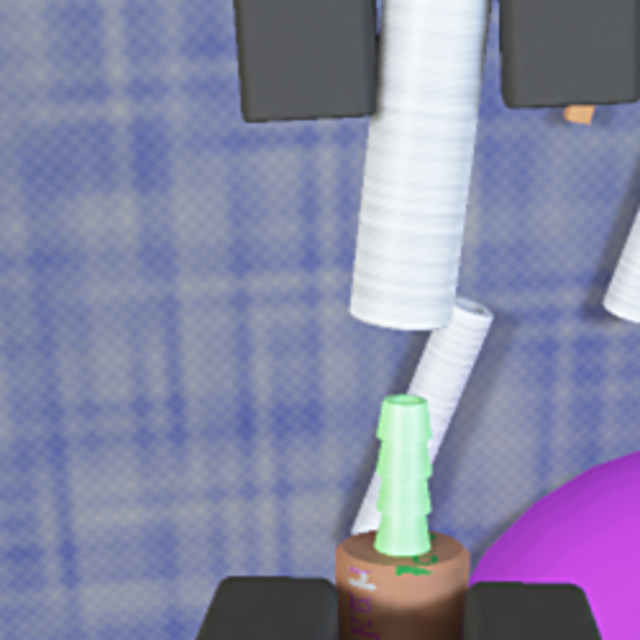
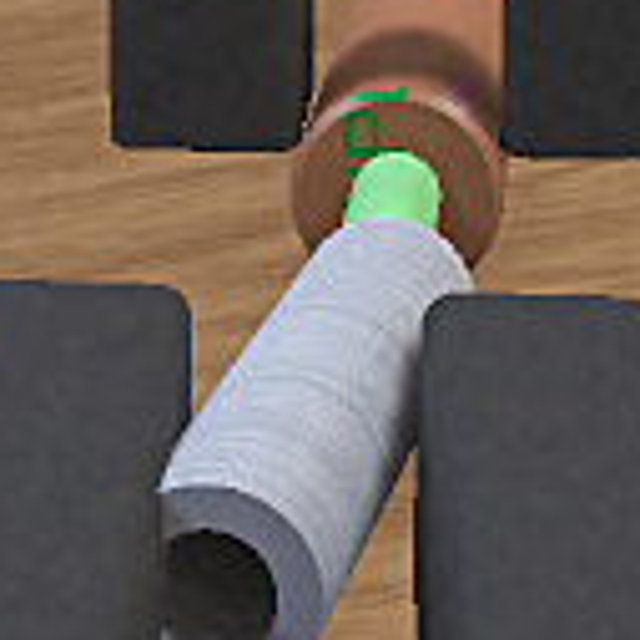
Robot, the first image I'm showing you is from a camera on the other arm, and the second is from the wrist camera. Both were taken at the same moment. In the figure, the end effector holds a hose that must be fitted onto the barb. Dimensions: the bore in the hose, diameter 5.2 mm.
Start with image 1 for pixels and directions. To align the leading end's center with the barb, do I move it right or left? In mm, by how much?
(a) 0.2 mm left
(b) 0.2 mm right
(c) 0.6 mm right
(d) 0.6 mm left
c
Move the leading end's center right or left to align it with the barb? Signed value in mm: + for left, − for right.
-0.6
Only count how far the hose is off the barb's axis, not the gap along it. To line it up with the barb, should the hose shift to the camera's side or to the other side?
the camera's side
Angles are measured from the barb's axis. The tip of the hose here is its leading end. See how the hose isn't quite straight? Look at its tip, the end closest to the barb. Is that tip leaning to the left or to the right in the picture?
Left
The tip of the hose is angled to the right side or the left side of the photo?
It is angled to the left side.
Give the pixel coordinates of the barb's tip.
(405, 400)
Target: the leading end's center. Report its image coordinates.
(400, 319)
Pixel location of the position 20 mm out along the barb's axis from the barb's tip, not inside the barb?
(411, 161)
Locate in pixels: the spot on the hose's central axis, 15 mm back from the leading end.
(421, 139)
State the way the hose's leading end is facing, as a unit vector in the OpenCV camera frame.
[-0.11, 0.93, 0.36]
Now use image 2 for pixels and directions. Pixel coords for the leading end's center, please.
(388, 301)
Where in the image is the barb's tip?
(383, 251)
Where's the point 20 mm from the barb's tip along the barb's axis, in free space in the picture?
(360, 352)
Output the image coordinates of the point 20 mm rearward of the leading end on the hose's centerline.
(323, 408)
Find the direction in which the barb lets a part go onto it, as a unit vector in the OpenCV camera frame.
[0.09, -0.24, 0.97]
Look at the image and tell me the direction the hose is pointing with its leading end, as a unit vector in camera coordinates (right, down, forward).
[0.18, -0.23, 0.96]
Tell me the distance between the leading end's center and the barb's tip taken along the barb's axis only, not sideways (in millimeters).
6.8
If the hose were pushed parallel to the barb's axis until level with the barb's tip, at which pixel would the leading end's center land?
(395, 268)
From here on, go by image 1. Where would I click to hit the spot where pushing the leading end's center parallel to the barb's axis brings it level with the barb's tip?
(398, 397)
